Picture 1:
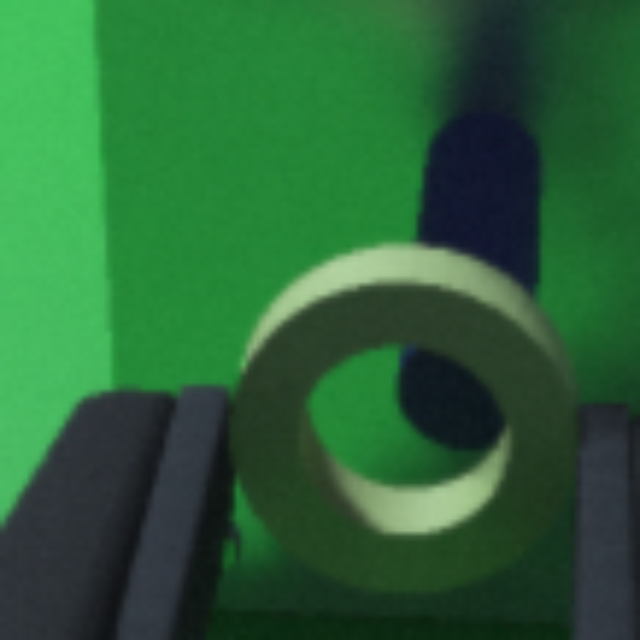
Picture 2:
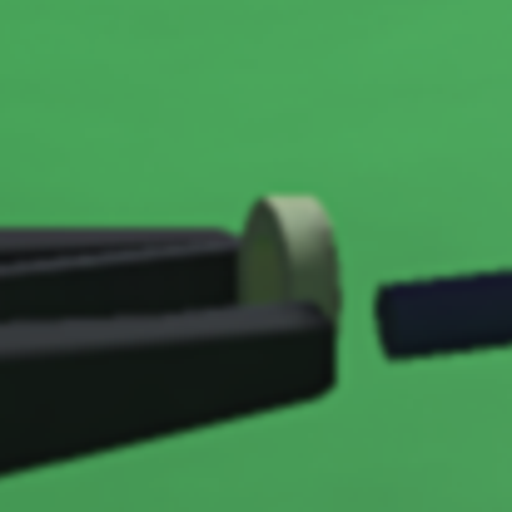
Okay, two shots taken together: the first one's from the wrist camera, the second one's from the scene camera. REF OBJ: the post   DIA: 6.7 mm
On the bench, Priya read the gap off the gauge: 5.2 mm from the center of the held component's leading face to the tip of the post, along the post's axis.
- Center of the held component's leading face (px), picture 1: (409, 399)
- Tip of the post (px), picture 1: (465, 392)
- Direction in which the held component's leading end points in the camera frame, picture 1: [0.01, -0.40, 0.91]
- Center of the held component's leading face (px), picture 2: (314, 290)
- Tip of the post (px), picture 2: (386, 323)
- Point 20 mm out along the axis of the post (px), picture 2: (144, 352)
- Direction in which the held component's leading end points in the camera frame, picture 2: [0.88, -0.05, 0.47]
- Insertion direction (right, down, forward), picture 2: [0.89, -0.14, 0.44]
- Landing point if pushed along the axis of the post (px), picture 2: (375, 283)
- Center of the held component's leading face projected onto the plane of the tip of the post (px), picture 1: (416, 340)
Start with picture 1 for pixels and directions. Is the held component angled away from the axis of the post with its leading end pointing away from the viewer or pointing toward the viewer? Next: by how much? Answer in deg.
Away, 5.4 deg
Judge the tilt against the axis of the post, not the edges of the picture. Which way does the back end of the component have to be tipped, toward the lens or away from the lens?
Away from the lens
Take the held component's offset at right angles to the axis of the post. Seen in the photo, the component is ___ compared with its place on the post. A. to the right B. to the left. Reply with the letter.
B
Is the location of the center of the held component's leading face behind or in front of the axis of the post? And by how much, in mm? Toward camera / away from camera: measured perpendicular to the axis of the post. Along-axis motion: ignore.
In front, 2.6 mm
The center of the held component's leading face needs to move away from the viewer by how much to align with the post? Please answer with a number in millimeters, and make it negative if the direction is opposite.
+2.6
